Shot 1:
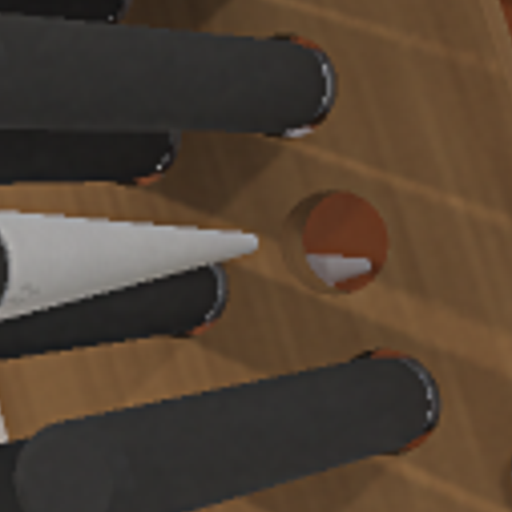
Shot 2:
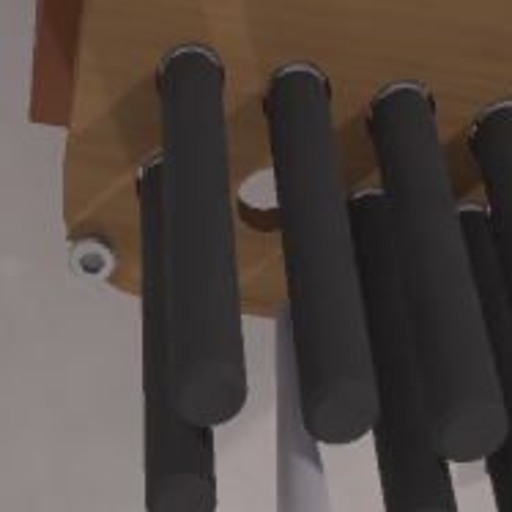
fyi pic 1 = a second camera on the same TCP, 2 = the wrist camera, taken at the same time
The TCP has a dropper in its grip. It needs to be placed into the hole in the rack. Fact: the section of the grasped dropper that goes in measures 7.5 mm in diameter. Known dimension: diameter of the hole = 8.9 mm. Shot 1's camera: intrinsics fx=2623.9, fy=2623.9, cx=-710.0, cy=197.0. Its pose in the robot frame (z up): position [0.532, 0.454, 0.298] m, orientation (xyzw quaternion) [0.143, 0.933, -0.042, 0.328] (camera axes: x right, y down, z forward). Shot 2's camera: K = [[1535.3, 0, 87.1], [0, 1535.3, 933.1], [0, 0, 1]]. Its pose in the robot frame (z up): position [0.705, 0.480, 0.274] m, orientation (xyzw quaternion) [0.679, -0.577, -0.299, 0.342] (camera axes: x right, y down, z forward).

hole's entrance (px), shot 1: (333,242)
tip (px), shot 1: (248,243)
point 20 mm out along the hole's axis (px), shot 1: (253,250)
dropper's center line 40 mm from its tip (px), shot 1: (40,261)
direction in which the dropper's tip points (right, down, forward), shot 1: [0.62, -0.02, 0.78]
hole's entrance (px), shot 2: (269,201)
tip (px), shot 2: (281,305)
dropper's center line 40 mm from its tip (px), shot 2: (303,509)
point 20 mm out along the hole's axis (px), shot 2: (278,283)
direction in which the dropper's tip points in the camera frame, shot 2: [0.01, -0.81, 0.59]
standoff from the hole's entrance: 23.3 mm
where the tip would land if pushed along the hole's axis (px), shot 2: (270,207)
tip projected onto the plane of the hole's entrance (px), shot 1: (342,235)

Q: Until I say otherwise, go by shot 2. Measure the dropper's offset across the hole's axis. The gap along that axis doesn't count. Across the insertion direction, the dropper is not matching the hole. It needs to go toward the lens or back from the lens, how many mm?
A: Toward the lens, 1.0 mm.

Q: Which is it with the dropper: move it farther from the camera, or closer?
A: Move it closer to the camera, 1.0 mm.

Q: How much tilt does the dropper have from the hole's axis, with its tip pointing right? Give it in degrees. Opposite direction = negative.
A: 0.0
